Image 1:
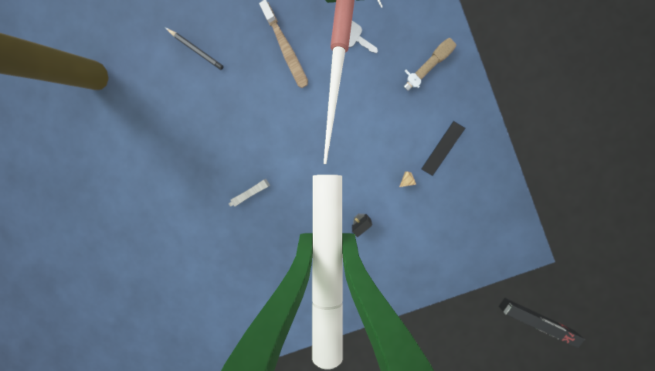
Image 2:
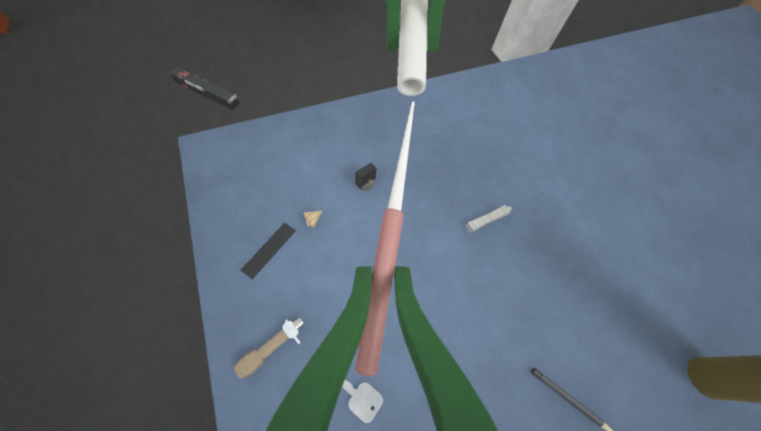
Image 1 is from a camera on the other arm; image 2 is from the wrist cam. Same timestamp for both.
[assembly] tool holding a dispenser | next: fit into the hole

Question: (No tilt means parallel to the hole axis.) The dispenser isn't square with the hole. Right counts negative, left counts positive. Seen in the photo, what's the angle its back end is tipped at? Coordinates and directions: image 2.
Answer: 7°
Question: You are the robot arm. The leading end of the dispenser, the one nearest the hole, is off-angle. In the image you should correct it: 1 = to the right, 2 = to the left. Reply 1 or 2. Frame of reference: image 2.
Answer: 2
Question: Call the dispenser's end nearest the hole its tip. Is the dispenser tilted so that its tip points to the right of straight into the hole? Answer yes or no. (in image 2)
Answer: yes
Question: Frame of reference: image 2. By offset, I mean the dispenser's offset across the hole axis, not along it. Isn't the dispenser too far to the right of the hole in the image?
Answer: Yes
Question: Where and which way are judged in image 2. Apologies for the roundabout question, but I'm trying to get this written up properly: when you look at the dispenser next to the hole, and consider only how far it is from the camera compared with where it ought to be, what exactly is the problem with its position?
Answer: It's too far from the camera
